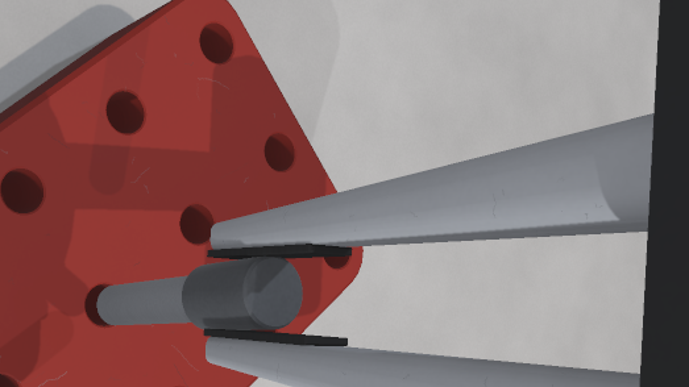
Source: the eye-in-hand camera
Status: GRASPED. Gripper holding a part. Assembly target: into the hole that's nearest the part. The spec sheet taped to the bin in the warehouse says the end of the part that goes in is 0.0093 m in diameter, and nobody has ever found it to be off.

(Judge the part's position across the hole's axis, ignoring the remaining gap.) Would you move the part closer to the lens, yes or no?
No

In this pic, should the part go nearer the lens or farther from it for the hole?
Farther

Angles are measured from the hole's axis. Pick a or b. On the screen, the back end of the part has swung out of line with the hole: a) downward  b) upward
b

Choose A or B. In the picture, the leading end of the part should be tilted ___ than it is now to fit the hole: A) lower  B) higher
B

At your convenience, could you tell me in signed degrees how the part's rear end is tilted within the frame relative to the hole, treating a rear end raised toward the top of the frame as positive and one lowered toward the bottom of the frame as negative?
+3°
